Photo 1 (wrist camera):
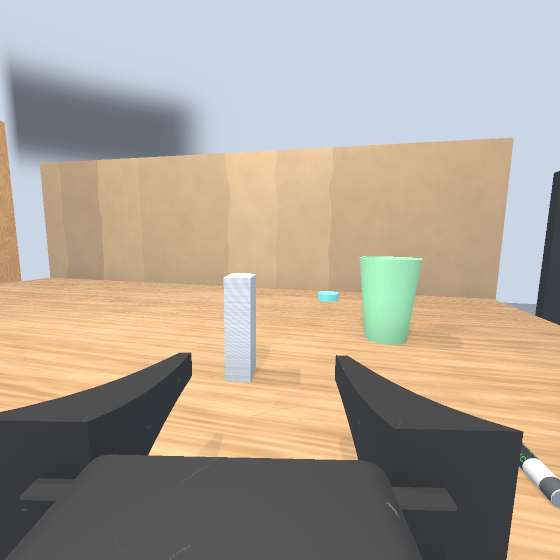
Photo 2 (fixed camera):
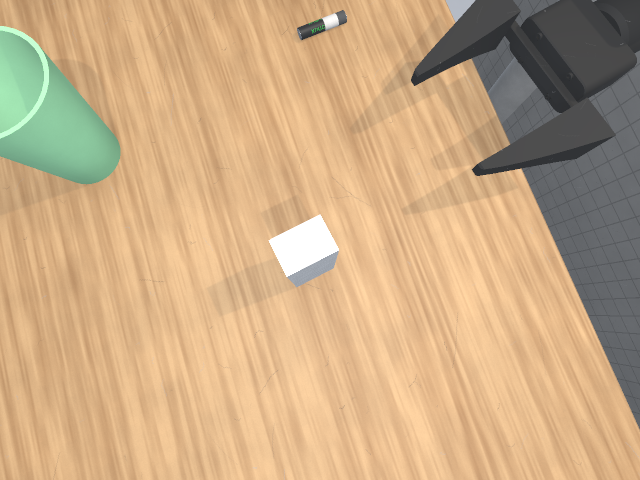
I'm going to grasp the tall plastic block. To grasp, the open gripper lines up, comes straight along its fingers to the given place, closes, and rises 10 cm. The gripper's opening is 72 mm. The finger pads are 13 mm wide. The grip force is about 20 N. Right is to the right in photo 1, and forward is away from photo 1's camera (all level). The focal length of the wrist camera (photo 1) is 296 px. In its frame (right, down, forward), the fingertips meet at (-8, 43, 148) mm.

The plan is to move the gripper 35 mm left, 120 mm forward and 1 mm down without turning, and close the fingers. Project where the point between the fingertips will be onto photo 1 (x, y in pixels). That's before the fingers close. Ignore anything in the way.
(232, 310)

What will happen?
It's held firmly, and lifts cleanly.
